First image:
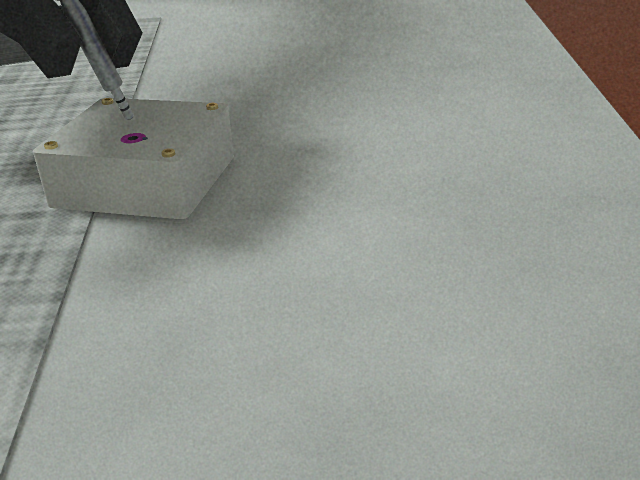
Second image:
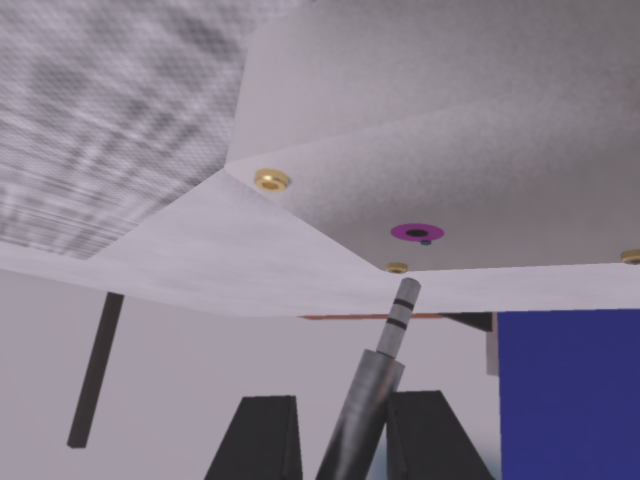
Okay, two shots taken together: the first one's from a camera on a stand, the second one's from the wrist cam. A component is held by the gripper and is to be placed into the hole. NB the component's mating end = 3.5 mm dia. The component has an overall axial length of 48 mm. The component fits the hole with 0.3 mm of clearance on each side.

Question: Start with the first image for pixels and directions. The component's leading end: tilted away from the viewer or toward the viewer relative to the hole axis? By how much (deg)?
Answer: 8 degrees away

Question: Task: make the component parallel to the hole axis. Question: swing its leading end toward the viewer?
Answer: yes

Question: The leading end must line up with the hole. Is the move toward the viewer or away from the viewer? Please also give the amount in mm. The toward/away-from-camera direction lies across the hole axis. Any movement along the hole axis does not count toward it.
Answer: 1 mm away

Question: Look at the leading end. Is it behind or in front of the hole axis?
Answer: in front

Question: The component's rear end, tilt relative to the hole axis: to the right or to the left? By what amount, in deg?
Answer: 15 degrees left
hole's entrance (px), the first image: (133, 138)
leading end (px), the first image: (130, 117)
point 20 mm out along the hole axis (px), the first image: (122, 86)
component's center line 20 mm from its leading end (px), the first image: (105, 70)
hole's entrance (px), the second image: (417, 233)
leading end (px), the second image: (412, 280)
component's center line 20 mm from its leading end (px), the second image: (371, 393)
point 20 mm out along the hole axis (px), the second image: (412, 348)
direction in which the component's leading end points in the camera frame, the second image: [0.39, -0.87, 0.28]
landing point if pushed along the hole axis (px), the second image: (414, 234)
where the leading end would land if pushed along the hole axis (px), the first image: (134, 139)
